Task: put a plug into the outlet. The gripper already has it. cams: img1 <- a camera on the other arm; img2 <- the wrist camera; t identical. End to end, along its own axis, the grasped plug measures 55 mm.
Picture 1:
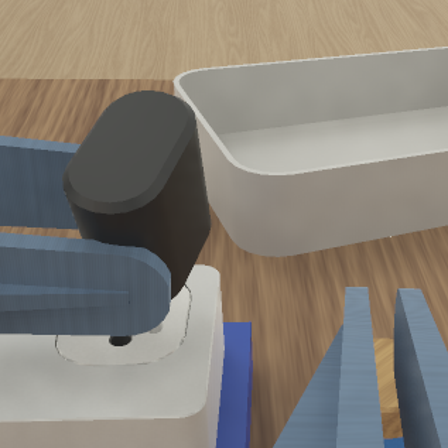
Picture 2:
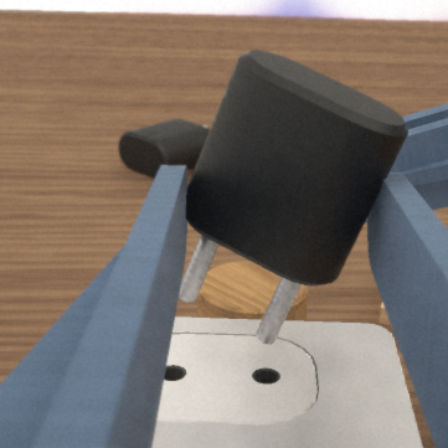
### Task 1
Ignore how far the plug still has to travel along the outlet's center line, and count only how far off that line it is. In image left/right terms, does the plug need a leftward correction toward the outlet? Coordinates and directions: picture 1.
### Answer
Yes
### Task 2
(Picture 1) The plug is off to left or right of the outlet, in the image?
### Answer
Right
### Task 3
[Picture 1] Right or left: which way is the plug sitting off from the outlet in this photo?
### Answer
right
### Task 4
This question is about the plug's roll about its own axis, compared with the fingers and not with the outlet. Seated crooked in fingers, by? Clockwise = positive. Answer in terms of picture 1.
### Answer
+20°
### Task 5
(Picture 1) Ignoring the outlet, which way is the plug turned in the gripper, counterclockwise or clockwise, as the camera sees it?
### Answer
It's turned clockwise in the gripper.
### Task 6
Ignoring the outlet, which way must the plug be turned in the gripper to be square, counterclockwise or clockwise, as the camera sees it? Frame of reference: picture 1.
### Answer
It must be turned counterclockwise in the gripper.
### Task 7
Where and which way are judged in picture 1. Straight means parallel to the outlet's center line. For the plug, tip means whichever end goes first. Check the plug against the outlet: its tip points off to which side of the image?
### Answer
Right
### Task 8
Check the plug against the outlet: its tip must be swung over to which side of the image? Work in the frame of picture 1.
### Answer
Left
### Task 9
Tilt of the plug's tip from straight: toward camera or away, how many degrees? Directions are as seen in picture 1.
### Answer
Away, 19°
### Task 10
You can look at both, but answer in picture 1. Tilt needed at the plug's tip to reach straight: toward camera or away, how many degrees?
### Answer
Toward, 19°
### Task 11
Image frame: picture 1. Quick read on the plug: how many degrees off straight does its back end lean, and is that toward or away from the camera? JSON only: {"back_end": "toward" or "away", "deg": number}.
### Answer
{"back_end": "toward", "deg": 19}
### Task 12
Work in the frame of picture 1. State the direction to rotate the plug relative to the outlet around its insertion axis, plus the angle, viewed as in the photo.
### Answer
counterclockwise, 18°
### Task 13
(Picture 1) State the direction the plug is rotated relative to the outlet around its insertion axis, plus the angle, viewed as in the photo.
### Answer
clockwise, 18°
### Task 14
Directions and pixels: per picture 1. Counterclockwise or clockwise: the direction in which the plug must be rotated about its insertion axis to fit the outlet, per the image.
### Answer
counterclockwise
